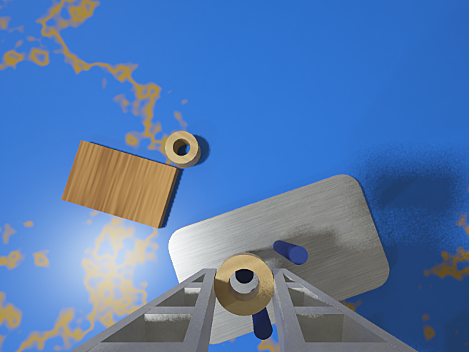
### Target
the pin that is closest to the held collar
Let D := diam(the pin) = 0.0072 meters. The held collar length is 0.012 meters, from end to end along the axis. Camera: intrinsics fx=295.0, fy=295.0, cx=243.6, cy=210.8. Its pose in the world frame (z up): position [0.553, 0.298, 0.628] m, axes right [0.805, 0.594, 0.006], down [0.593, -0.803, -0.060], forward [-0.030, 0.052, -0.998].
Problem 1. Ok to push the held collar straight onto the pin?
Yes. It's lined up and straight, so slide it straight on.
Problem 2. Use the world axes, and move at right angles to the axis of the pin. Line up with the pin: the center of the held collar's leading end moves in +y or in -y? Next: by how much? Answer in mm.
+y, 0.9 mm
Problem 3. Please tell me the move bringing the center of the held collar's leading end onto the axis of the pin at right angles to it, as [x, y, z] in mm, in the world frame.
[-0.5, 0.9, 0.0]
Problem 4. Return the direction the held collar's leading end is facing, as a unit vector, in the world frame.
[0.01, 0.00, -1.00]
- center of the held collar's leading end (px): [244, 278]
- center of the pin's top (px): [244, 274]
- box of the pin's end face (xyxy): [235, 264, 253, 283]
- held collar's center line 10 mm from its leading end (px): [244, 283]
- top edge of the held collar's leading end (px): [244, 252]
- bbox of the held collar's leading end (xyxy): [217, 252, 270, 306]
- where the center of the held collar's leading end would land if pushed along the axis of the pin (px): [244, 276]
